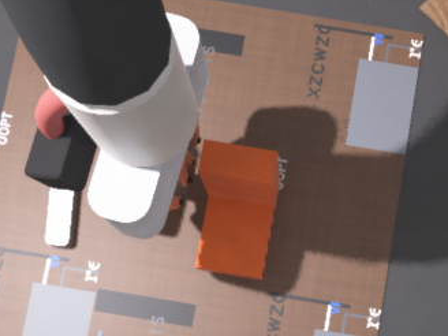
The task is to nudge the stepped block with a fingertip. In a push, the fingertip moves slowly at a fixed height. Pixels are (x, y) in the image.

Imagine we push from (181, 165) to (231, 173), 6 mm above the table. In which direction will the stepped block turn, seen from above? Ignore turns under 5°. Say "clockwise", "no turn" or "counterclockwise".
clockwise
